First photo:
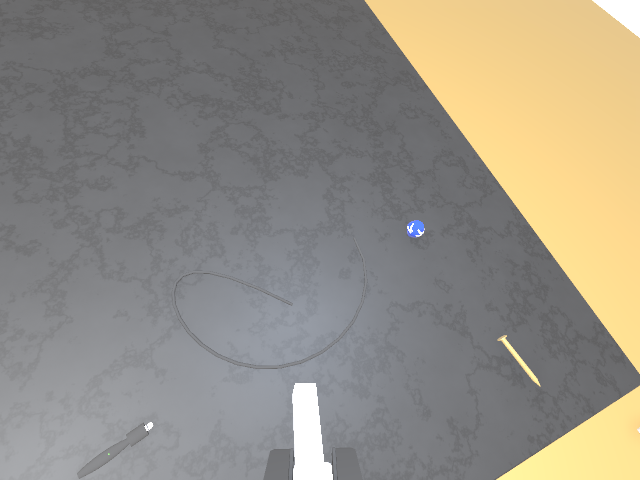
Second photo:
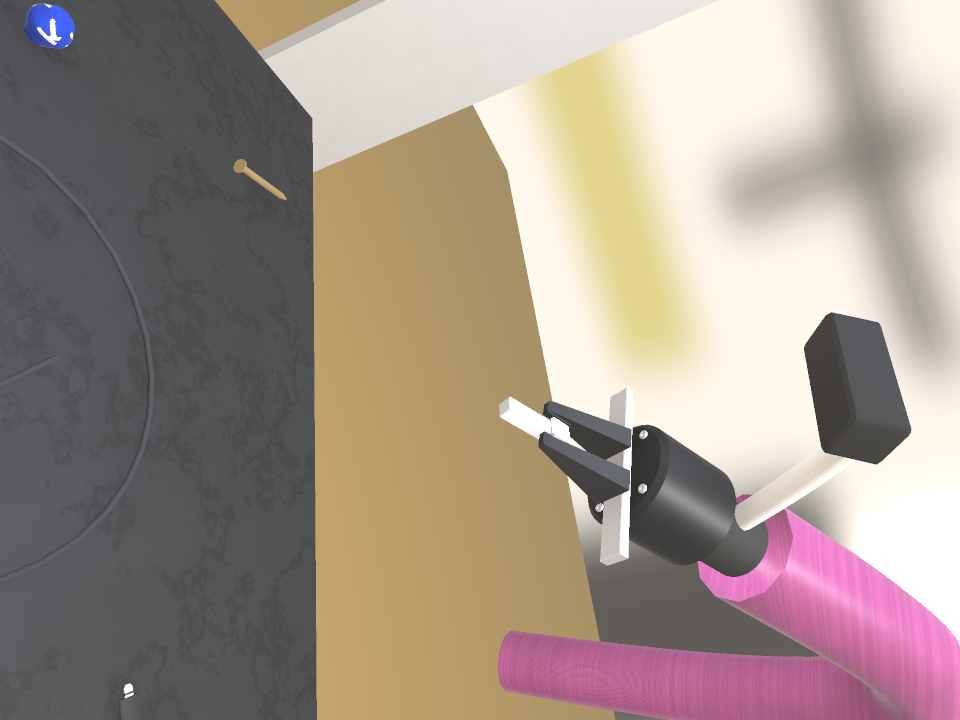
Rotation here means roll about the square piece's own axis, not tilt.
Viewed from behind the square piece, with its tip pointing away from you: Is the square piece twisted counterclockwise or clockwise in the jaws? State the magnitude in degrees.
10 degrees clockwise
